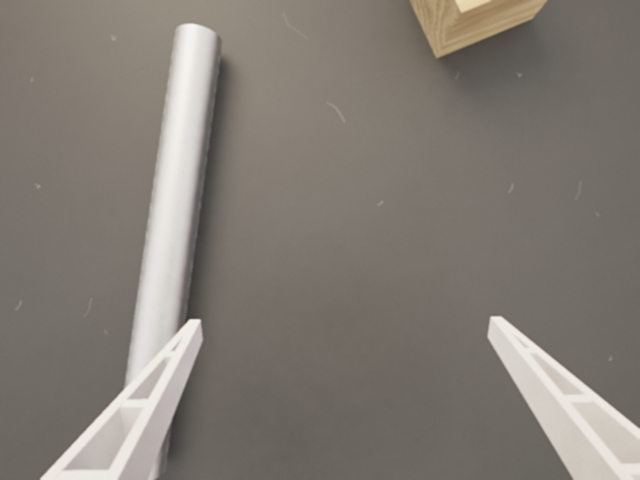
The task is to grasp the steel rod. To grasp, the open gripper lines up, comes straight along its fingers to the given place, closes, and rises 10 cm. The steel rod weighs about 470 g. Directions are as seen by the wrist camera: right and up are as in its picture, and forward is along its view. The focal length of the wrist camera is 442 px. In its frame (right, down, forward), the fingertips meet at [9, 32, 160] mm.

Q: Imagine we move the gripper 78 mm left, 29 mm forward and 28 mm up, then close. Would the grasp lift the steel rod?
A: Yes
